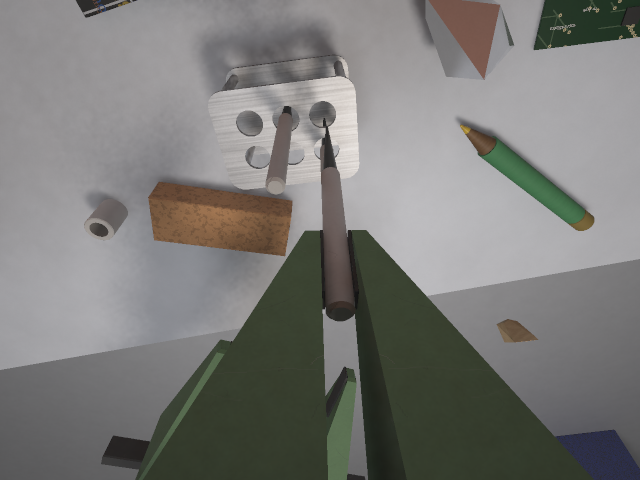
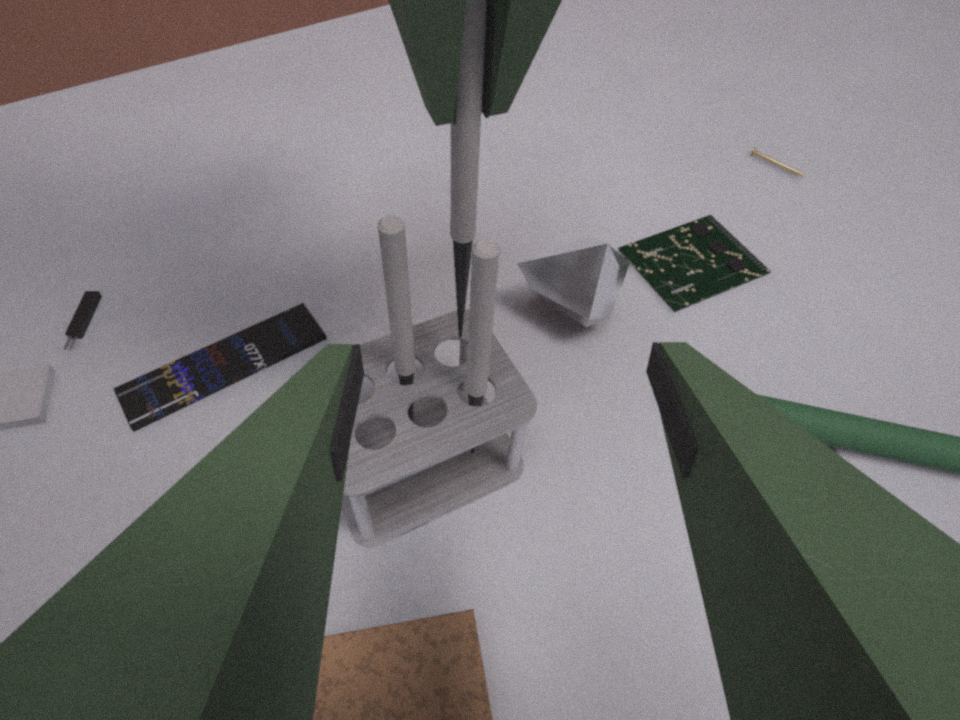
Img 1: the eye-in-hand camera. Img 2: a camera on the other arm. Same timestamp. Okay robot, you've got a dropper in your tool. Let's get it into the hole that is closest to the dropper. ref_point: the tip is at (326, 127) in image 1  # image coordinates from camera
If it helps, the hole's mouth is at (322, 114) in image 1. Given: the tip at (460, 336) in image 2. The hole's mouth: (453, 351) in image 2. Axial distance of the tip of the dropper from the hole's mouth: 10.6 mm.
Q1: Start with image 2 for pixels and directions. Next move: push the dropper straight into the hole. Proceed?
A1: Yes. It's lined up and straight, so slide it straight in.
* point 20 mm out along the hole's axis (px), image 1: (323, 130)
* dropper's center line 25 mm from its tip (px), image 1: (328, 151)
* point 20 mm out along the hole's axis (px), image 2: (453, 314)
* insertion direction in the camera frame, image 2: [-0.04, 0.59, 0.81]
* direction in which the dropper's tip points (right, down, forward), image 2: [-0.04, 0.58, 0.81]
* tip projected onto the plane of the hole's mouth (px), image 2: (459, 354)
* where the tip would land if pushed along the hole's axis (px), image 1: (326, 119)
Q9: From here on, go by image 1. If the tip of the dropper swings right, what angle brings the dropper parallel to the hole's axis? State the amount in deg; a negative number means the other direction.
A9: 0
